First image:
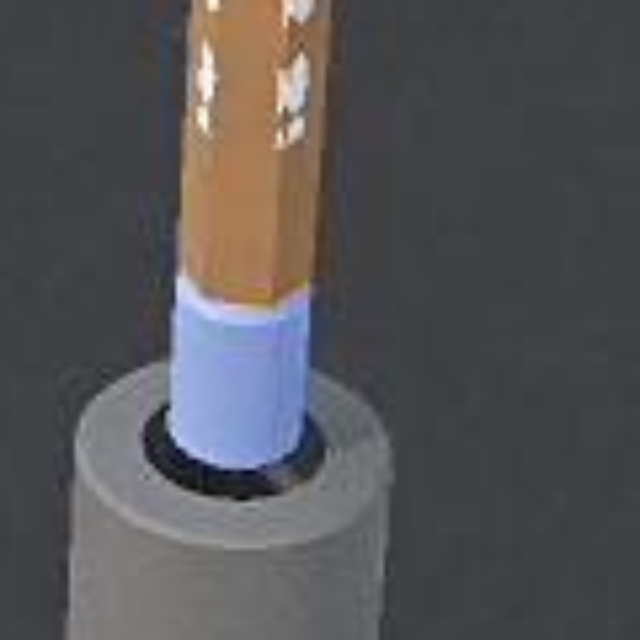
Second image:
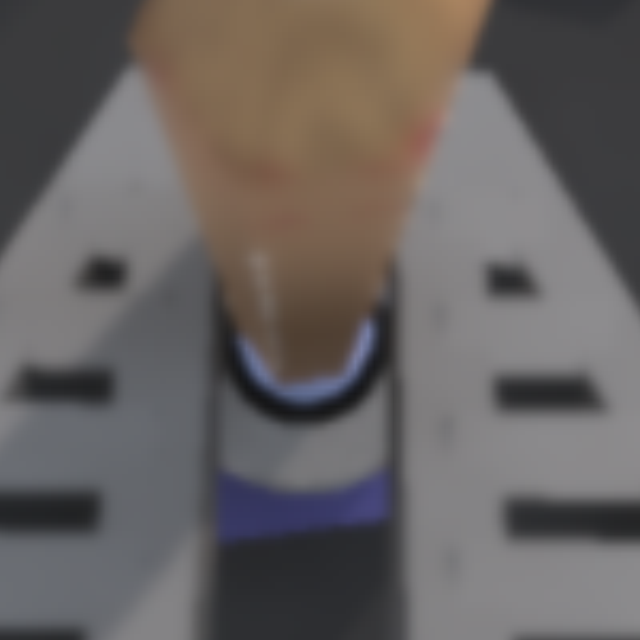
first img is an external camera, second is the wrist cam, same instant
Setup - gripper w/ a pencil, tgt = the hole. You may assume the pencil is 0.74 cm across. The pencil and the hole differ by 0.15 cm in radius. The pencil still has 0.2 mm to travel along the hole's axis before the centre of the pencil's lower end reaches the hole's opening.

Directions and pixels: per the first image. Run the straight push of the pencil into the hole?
Yes. It's lined up and straight, so guide it straight in.
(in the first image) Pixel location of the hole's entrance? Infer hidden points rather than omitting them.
[234, 442]
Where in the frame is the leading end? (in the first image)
[234, 440]
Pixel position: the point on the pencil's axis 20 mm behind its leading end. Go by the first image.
[252, 139]
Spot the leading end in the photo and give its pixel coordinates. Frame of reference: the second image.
[304, 336]
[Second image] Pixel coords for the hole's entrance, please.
[304, 337]
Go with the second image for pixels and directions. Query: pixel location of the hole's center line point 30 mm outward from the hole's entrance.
[305, 298]
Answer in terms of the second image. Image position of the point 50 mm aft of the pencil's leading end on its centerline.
[306, 257]
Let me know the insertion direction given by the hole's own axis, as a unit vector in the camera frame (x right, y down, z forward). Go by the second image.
[-0.01, 0.30, 0.96]
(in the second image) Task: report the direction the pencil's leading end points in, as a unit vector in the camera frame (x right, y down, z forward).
[-0.01, 0.30, 0.96]
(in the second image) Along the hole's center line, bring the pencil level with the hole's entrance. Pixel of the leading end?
[304, 336]
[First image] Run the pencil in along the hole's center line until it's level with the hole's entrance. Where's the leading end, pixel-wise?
[234, 443]
